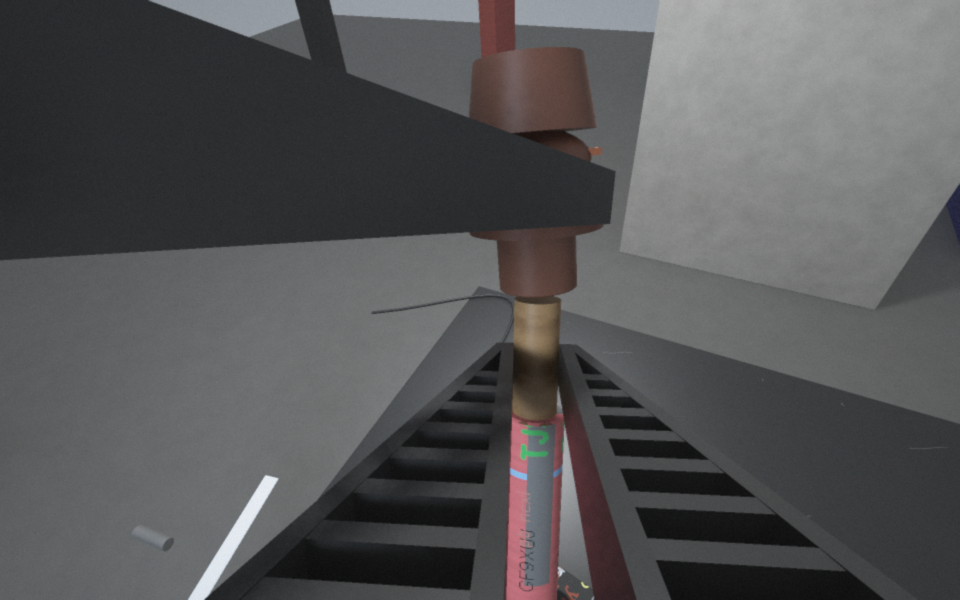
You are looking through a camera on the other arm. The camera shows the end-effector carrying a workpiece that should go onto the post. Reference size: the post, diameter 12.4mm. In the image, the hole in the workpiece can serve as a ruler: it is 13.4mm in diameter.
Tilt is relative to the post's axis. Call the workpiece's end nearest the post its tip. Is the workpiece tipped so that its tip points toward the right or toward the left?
Its tip points toward the right.

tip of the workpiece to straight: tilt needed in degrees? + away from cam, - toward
-5°
